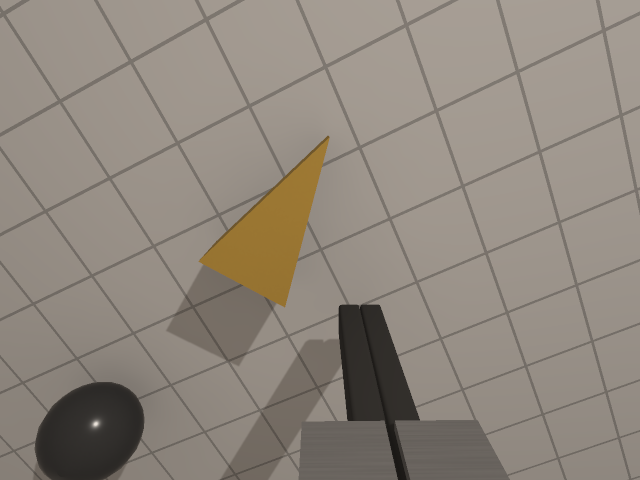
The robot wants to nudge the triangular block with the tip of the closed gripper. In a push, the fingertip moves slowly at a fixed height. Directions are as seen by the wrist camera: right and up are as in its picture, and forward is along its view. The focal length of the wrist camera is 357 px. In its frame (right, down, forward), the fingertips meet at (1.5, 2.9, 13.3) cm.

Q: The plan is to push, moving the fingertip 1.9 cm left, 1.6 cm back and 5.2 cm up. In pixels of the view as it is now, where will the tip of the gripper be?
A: (305, 171)

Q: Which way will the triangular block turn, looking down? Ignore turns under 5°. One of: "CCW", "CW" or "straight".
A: CCW

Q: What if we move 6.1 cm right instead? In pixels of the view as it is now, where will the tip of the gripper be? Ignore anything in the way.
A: (523, 318)
